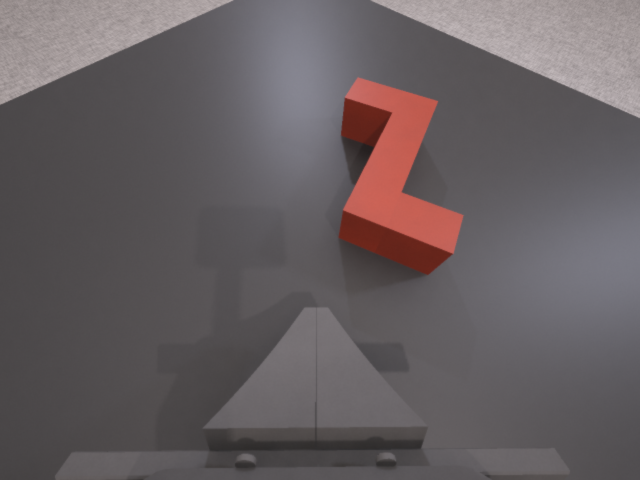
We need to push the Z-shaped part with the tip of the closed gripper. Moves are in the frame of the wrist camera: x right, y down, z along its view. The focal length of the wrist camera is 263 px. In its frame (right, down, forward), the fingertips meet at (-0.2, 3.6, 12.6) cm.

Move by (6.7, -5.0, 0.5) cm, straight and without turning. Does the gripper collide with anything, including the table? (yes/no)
no

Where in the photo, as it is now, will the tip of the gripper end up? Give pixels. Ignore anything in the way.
(452, 211)

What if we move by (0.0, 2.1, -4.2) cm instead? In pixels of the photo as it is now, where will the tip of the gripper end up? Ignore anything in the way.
(314, 418)

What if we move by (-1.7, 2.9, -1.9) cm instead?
(273, 400)

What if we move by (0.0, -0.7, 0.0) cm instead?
(316, 301)
